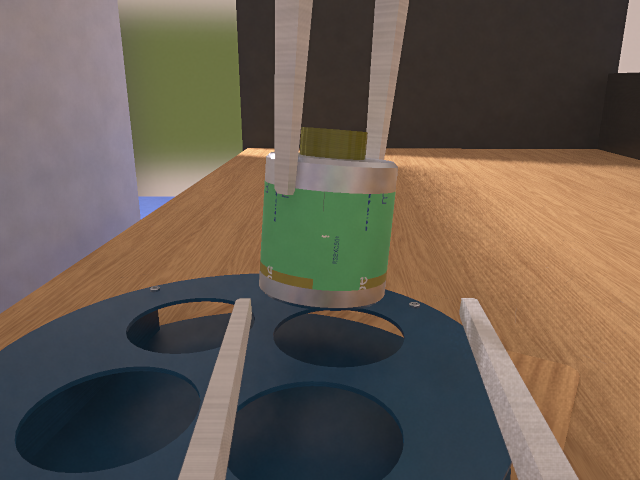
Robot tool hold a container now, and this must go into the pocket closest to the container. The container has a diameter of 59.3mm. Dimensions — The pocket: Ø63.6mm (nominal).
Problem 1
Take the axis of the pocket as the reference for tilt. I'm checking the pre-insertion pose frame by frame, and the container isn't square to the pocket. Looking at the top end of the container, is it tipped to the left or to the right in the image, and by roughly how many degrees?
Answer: To the right, about 5°

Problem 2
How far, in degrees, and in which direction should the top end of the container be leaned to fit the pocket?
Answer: 5° to the left

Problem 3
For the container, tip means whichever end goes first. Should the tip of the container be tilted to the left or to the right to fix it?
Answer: The tip should be tilted to the right.

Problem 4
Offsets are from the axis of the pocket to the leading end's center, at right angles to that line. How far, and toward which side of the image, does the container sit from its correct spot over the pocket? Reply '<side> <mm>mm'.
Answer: left 8.3mm

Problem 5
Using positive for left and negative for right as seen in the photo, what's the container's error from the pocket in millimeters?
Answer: +8.3 mm

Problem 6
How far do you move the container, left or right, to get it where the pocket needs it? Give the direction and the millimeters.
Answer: 8.3 mm right

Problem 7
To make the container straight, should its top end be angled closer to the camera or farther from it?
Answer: It should be angled closer to the camera.

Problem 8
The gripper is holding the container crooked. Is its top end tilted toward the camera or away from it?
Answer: away
